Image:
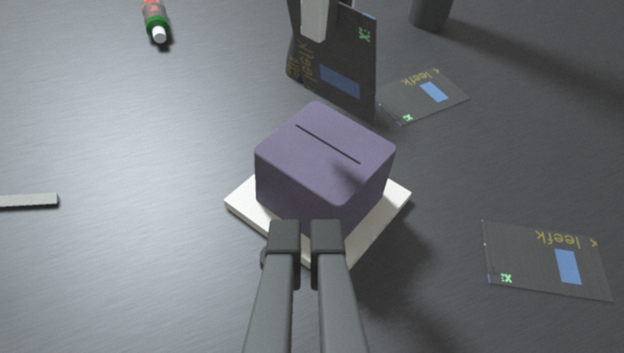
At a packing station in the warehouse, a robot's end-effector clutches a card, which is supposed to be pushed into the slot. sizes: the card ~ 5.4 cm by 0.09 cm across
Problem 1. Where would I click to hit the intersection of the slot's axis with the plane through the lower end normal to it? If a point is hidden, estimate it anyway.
(332, 102)
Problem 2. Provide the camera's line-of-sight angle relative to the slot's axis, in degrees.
44 degrees
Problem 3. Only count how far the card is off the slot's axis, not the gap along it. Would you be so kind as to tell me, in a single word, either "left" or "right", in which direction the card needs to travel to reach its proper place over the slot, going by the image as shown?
left
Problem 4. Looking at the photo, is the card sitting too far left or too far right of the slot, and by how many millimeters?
Too far right, 3.9 mm
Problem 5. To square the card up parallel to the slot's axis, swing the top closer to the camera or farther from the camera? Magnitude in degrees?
farther, 14 degrees
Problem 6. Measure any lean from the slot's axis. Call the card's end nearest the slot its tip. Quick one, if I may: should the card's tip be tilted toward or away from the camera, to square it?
Toward
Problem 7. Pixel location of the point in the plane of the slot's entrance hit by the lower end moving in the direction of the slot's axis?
(332, 147)
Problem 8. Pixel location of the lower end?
(338, 106)
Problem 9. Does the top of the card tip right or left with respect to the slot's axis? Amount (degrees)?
left, 9 degrees
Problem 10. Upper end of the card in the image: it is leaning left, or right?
left
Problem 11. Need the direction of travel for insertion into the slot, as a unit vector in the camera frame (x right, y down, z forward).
[-0.07, 0.64, 0.76]
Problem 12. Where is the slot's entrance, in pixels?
(327, 143)
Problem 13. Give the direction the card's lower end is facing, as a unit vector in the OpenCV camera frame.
[0.12, 0.46, 0.88]
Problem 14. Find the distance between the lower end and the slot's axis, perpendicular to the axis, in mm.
4.6 mm
